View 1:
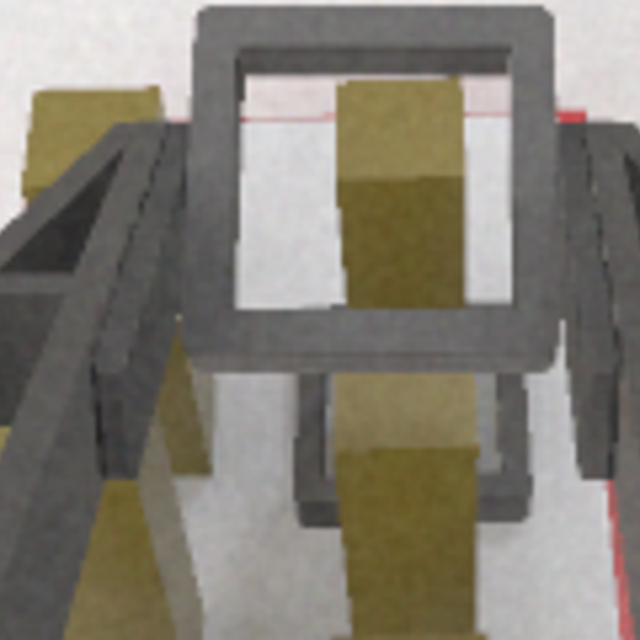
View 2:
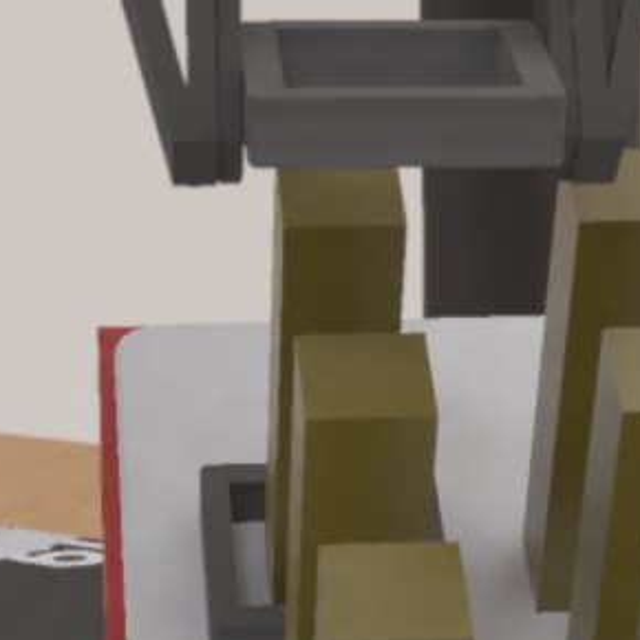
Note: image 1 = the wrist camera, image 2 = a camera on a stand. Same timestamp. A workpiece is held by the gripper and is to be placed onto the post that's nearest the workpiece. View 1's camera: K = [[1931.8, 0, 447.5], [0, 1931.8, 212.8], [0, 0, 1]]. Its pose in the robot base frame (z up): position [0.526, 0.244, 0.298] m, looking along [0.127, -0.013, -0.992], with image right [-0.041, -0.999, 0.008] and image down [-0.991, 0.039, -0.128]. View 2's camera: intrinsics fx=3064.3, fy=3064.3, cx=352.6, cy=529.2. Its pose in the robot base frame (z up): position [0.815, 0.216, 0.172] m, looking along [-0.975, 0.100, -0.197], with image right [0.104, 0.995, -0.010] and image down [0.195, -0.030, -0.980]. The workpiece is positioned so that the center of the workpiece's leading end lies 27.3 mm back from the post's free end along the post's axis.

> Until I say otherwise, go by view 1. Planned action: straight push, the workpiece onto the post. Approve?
Not yet. Tilt the workpiece's back end 19 degrees away from the camera, pivoting on its leading end. Then guide it straight on.
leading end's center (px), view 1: (375, 202)
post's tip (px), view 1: (404, 386)
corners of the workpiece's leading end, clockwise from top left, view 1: (204, 39), (550, 39), (556, 375), (189, 375)
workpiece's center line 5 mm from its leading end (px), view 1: (372, 179)
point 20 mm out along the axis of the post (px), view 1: (398, 247)
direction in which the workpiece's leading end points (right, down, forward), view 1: [0.00, 0.33, 0.94]
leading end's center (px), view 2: (394, 125)
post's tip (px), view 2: (366, 375)
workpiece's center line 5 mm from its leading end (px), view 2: (395, 70)
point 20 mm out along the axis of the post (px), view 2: (375, 201)
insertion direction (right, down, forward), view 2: [-0.04, 0.74, 0.67]
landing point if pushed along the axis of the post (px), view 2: (381, 366)
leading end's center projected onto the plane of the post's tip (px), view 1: (387, 398)
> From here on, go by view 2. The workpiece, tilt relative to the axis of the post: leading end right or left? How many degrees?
right, 2 degrees
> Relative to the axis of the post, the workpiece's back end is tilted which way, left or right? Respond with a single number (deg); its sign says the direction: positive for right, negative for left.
-2
